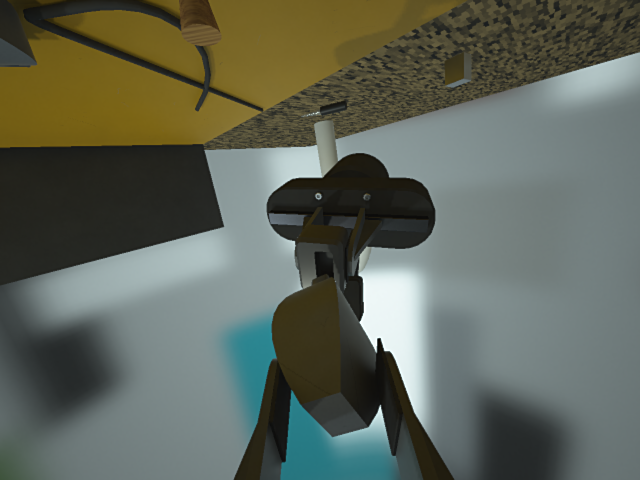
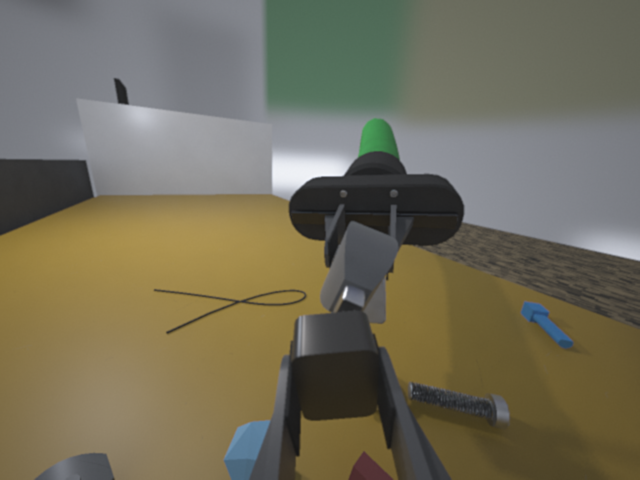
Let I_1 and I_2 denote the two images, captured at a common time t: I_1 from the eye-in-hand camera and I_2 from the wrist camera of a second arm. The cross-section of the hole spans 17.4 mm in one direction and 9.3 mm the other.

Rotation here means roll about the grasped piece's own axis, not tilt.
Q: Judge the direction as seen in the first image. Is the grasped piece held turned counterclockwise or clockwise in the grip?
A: counterclockwise

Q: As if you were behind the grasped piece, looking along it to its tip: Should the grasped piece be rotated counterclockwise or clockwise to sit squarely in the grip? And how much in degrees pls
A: 23° clockwise

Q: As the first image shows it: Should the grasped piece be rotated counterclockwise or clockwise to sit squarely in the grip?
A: clockwise

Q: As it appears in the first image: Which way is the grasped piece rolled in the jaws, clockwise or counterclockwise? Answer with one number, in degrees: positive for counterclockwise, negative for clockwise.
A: +23

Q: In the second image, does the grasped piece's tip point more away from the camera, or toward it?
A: toward
